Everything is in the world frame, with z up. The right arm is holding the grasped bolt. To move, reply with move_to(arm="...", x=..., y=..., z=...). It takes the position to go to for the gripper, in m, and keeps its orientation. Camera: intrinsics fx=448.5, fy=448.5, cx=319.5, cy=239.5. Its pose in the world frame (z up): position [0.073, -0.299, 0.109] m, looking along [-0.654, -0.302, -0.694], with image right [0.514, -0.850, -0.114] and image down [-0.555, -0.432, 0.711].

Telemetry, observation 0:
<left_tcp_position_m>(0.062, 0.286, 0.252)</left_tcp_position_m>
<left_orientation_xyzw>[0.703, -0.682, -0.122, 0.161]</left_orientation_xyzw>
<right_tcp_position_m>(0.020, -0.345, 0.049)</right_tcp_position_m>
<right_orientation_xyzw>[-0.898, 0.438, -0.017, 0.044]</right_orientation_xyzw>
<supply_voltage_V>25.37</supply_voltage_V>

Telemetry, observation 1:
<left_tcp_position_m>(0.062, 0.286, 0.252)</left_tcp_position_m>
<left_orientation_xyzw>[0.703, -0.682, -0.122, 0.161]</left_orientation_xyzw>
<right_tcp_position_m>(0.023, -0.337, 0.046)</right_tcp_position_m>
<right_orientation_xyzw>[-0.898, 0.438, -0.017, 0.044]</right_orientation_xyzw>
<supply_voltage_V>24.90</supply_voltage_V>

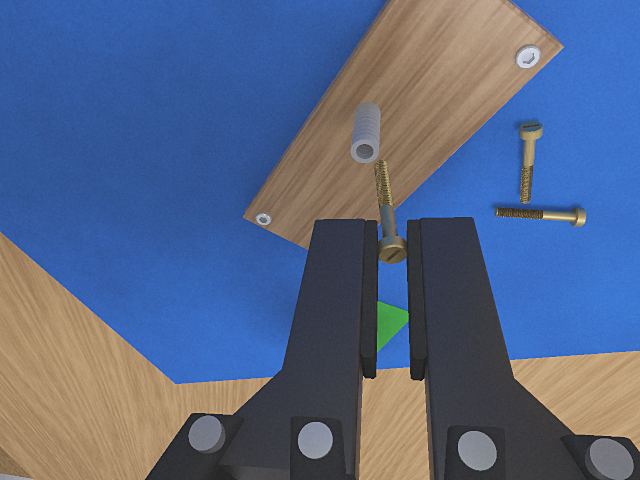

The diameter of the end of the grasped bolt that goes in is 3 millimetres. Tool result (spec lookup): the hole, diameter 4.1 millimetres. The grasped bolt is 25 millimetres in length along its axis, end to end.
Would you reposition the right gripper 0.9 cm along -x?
move_to(arm="right", x=0.014, y=-0.337, z=0.046)
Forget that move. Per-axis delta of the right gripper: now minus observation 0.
(0.003, 0.008, -0.003)
